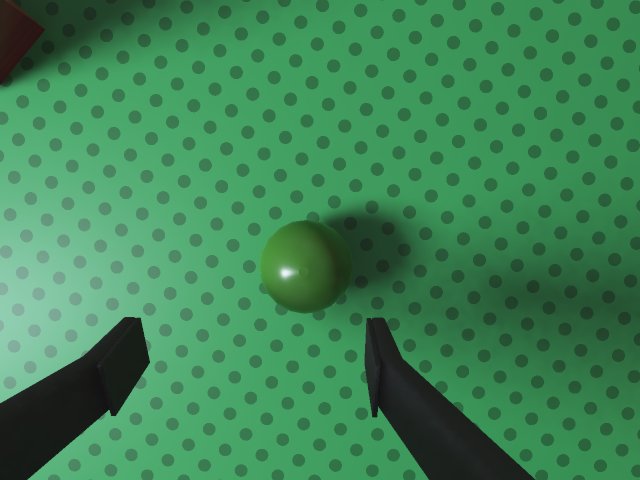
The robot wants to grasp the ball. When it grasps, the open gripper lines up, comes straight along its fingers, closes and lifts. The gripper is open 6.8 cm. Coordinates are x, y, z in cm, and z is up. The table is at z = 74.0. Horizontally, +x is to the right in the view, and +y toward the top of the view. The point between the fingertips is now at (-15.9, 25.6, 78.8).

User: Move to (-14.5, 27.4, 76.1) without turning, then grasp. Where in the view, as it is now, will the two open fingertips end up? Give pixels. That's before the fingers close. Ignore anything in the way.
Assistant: (217, 271) and (395, 271)

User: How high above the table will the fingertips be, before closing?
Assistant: 2.1 cm

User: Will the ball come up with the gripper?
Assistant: Yes.

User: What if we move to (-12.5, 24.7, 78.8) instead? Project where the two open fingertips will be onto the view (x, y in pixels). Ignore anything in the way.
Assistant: (256, 369) and (476, 370)
